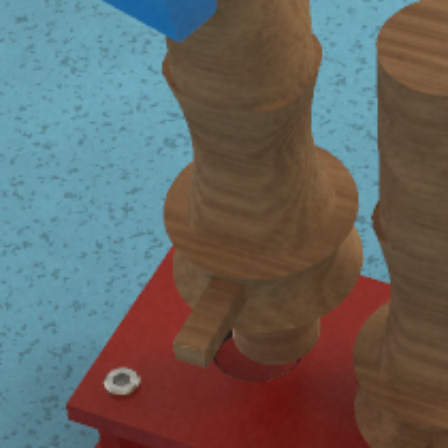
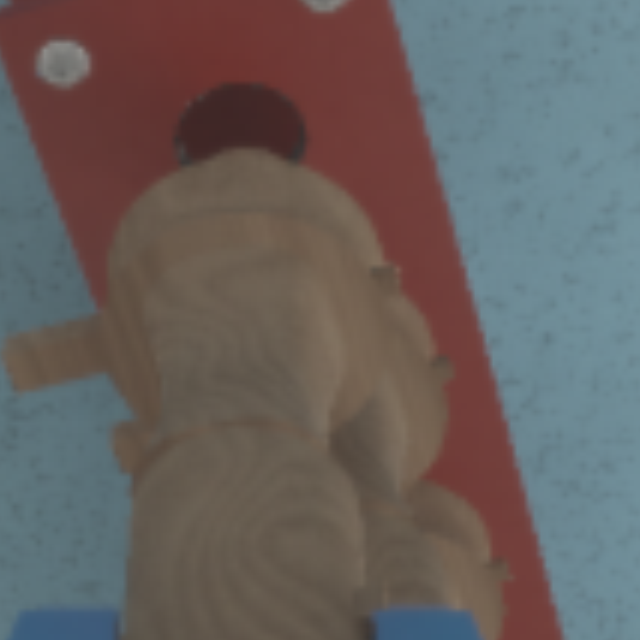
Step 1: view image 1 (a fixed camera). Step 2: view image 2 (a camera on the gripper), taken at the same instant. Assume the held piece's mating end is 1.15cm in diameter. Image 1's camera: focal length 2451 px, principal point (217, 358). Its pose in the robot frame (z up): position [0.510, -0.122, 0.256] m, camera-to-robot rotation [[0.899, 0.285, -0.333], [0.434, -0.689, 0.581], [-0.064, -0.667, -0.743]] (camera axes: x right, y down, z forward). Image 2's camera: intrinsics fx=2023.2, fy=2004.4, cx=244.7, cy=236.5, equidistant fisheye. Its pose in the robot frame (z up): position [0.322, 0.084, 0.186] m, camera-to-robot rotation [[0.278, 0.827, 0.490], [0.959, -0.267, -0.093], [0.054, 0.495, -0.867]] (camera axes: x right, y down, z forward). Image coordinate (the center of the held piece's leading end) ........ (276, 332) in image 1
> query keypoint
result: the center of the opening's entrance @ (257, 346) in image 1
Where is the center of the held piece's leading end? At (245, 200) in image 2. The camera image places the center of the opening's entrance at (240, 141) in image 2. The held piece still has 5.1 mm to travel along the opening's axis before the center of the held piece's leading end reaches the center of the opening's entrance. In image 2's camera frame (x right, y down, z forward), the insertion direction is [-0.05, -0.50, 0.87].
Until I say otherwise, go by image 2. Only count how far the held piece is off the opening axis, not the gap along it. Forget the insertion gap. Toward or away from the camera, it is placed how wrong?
Too far away from the camera
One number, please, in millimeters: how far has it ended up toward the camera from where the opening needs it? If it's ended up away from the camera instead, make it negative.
-3.6 mm
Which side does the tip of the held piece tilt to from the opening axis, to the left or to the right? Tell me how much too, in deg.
3° right
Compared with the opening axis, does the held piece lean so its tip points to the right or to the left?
Right
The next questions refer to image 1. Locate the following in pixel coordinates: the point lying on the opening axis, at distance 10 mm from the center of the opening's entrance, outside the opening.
(253, 294)
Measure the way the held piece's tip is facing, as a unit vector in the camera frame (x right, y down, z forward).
[0.10, 0.63, 0.77]
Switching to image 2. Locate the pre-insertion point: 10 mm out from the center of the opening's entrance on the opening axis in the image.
(246, 191)
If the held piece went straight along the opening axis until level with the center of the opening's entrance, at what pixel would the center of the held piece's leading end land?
(242, 174)
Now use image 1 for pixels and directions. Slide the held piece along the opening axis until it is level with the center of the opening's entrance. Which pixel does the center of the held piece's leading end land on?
(278, 358)
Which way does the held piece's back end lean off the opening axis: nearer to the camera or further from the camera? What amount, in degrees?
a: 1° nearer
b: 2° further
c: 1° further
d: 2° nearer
d
